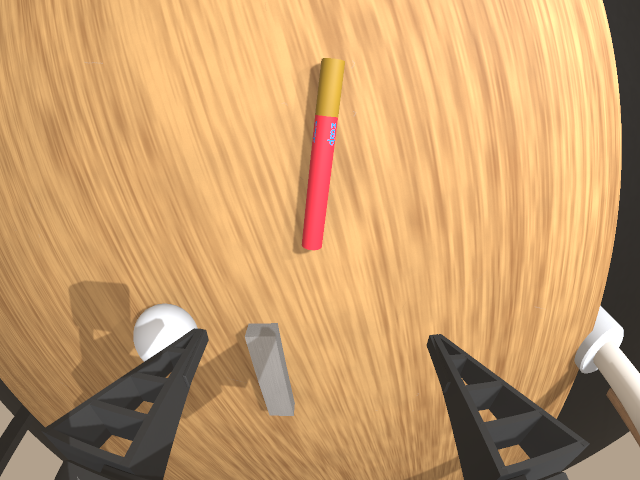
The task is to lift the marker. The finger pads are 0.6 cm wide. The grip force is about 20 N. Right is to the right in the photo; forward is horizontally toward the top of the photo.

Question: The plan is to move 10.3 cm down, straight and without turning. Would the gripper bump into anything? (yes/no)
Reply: no

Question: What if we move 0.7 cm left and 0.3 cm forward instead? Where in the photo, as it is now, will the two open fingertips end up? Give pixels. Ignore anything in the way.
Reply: (191, 328) and (413, 336)

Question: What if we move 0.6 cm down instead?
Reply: (211, 326) and (424, 331)
